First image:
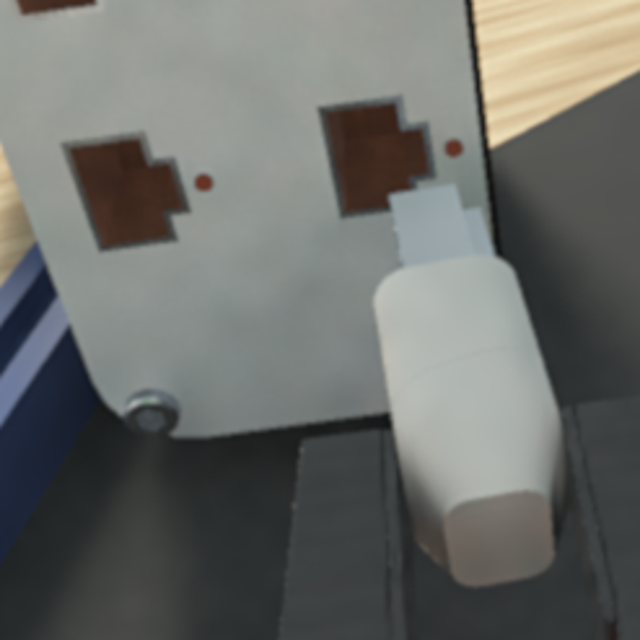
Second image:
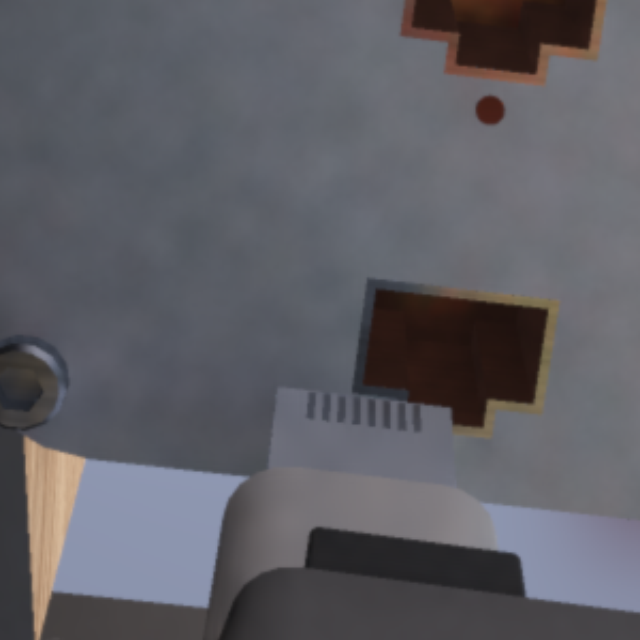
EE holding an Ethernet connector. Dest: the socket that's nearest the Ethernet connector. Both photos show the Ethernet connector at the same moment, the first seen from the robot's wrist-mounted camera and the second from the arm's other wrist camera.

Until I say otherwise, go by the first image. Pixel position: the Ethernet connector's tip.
(428, 235)

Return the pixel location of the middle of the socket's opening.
(370, 158)

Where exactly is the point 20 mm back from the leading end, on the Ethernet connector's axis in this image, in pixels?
(458, 360)

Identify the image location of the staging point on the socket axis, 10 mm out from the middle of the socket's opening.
(372, 212)

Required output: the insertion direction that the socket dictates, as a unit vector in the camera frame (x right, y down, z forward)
[-0.08, -0.62, 0.78]

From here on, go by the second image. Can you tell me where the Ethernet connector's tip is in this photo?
(357, 439)

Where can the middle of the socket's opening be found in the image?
(455, 346)

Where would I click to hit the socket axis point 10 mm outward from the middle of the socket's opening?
(463, 406)

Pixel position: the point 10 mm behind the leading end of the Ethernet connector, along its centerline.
(355, 521)

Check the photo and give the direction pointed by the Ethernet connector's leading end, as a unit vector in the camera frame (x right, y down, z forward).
[-0.02, -0.25, 0.97]

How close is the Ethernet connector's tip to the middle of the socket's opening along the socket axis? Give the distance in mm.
6.1 mm

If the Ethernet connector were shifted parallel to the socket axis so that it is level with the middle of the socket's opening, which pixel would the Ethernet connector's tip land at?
(358, 401)

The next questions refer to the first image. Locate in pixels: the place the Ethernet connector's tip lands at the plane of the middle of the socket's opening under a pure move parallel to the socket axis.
(425, 202)

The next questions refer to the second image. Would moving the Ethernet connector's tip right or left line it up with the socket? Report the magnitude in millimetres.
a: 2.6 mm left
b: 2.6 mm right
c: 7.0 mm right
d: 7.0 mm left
c

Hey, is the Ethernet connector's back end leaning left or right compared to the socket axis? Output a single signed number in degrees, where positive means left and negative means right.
1.0

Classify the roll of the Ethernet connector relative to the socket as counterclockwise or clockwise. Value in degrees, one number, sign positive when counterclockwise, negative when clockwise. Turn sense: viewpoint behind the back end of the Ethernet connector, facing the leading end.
-0.6

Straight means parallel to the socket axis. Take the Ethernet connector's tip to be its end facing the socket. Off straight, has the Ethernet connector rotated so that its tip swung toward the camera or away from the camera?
Toward the camera

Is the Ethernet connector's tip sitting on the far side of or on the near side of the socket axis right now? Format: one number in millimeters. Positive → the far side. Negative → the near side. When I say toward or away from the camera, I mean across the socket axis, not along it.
3.6

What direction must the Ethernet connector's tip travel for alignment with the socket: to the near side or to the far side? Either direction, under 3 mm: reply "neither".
near side

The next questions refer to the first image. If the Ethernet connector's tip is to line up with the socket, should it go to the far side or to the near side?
near side

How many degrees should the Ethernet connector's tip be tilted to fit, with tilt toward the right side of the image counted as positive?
4.2°
